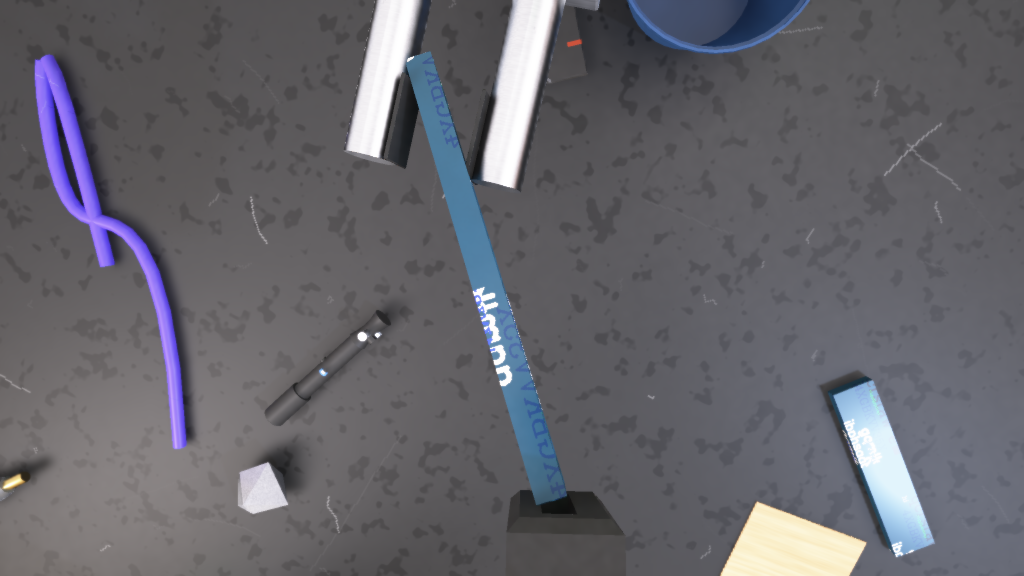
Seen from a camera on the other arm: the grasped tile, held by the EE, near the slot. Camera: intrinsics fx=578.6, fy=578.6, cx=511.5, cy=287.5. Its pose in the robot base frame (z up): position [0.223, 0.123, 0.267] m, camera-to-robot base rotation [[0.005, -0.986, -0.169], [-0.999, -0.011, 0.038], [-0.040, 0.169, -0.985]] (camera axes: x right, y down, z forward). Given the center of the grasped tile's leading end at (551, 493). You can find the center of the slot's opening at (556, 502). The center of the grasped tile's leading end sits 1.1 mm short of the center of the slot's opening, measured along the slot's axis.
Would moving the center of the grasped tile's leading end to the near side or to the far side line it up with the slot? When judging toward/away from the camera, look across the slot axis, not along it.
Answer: Near side
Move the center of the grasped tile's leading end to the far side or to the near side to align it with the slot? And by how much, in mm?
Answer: 3.0 mm to the near side
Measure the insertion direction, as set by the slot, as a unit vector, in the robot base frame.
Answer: [-0.94, 0.00, 0.34]
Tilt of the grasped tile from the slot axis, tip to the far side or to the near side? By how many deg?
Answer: 1° to the near side
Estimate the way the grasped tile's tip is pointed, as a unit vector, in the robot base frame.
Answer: [-0.88, -0.31, 0.35]
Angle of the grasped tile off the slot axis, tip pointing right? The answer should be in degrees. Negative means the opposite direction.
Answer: 18
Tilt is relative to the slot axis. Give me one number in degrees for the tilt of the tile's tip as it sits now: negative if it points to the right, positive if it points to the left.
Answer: -18°
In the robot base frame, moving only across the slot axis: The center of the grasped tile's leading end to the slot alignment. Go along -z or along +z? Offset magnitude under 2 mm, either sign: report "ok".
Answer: +z
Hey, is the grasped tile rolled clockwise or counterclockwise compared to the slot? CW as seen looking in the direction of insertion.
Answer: Clockwise
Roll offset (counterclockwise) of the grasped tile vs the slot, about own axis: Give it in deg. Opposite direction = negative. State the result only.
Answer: -2
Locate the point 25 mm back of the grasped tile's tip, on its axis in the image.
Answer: (513, 364)
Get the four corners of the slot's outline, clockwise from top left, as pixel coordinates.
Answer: (539, 493), (568, 494), (577, 514), (542, 513)
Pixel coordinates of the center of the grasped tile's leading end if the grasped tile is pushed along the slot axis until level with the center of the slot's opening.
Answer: (551, 499)
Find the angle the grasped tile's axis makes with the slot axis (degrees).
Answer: 18
